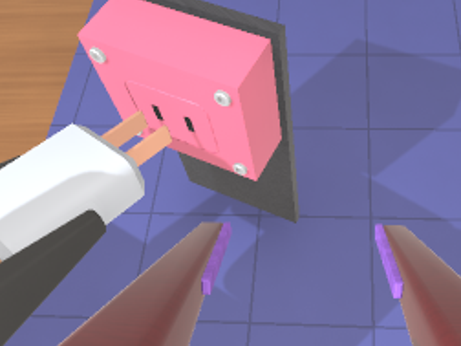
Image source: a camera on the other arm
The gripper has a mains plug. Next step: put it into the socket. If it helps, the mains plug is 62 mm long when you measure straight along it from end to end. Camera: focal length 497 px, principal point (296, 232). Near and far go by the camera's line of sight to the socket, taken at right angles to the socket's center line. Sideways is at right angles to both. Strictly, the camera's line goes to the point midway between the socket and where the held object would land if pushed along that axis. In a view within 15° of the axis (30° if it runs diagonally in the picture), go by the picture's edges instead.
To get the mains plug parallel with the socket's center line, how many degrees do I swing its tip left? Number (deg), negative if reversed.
16

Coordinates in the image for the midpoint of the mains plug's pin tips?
(156, 125)

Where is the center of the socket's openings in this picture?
(173, 118)

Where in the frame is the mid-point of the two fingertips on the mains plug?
(63, 190)

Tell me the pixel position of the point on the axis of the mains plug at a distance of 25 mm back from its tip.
(94, 168)

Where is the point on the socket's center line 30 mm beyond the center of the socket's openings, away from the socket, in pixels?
(123, 187)

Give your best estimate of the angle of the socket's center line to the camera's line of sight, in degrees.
63

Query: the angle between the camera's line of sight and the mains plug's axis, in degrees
68

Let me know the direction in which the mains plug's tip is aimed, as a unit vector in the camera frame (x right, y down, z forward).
[0.64, -0.63, 0.43]

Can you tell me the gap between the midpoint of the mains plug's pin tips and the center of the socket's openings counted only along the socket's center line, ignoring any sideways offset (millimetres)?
5.9

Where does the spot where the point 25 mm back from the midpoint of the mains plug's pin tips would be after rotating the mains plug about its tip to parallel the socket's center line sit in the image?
(113, 183)

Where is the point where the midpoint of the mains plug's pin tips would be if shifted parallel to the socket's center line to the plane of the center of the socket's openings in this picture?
(166, 112)

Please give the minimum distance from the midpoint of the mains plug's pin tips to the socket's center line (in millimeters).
3.1

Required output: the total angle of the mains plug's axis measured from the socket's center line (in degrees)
16
